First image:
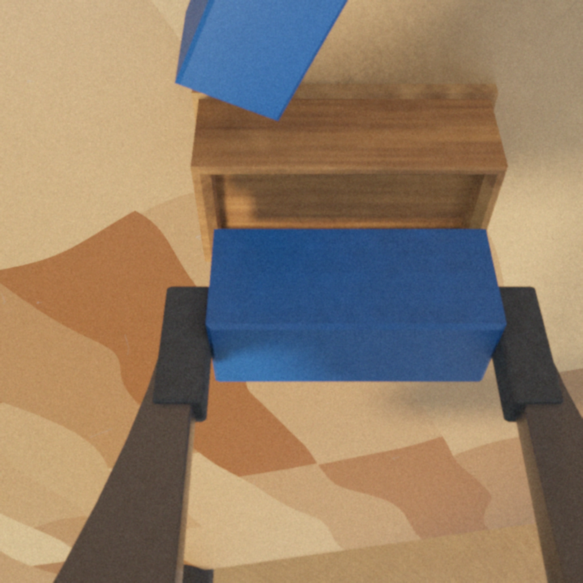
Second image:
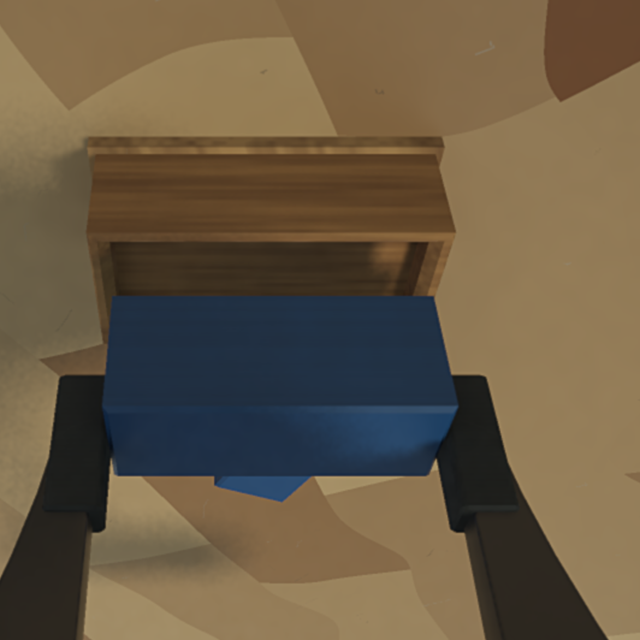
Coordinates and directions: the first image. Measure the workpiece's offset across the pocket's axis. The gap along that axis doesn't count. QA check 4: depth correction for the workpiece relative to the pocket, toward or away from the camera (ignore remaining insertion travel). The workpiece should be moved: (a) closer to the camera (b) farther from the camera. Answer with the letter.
a
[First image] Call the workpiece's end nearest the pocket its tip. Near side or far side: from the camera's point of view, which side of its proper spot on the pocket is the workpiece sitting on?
Far side
